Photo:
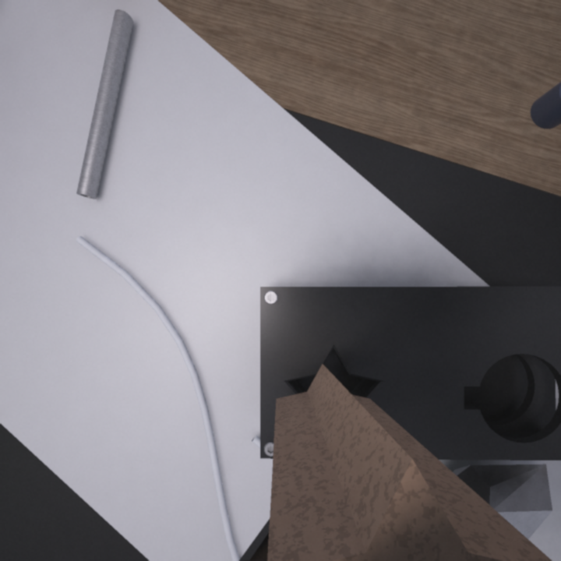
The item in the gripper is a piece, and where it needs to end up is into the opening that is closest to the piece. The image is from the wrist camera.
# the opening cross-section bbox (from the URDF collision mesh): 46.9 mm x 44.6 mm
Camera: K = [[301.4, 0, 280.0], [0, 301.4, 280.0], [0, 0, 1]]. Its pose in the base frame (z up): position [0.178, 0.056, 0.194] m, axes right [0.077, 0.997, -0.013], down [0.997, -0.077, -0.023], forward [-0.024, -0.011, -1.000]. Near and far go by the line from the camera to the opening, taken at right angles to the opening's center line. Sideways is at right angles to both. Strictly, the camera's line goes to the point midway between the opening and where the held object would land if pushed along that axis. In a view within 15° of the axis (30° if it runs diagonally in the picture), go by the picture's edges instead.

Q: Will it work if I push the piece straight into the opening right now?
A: Not yet. Swing the piece's back end 3 degrees left and 5 degrees to the far side, pivoting on its leading end. Shift the piece 7.6 mm right and 2.9 mm to the far side. Then push it straight in.
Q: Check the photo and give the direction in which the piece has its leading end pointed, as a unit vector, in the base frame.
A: [0.10, -0.02, -0.99]
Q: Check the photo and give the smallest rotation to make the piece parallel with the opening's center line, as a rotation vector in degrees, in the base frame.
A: [1, 6, 0]
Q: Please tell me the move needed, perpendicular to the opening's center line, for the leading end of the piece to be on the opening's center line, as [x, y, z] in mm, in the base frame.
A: [0.6, 8.1, 0.0]
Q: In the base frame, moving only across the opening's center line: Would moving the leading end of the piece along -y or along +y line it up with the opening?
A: +y
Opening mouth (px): (334, 397)
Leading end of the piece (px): (323, 414)
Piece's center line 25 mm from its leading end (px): (333, 436)
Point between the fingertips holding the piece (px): (374, 520)
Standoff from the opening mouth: 20.7 mm
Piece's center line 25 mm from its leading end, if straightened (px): (332, 444)
